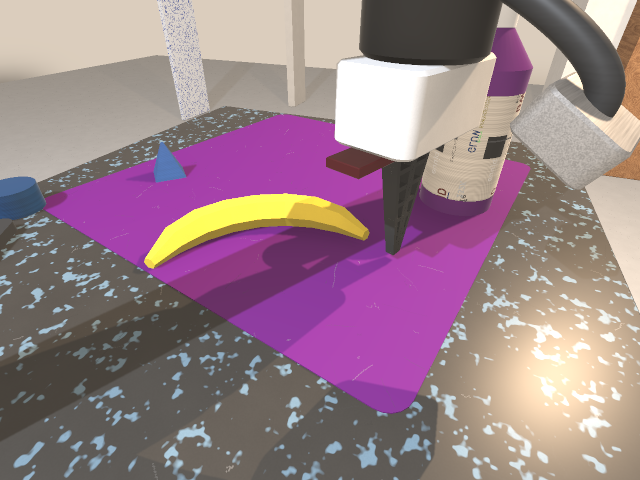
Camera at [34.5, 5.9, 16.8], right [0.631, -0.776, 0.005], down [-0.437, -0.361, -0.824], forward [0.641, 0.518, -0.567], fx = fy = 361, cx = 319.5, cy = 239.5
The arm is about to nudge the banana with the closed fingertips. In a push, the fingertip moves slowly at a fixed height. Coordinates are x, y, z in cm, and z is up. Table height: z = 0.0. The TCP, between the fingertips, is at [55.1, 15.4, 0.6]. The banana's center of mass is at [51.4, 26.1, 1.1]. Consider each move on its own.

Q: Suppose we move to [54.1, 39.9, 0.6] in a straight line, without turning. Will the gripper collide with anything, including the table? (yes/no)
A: yes

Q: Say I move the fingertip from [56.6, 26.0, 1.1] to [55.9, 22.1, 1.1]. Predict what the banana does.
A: It slides, and turns clockwise by about 10° (seen from above).

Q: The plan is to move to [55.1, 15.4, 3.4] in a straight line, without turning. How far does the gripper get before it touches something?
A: All the way

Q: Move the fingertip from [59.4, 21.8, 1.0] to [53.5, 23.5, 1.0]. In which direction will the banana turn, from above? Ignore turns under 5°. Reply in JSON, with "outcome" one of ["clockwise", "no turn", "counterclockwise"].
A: {"outcome": "clockwise"}

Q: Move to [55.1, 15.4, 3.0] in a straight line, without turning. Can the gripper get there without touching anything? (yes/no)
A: yes

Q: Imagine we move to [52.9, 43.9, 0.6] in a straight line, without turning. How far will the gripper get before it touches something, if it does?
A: About 3.3 cm
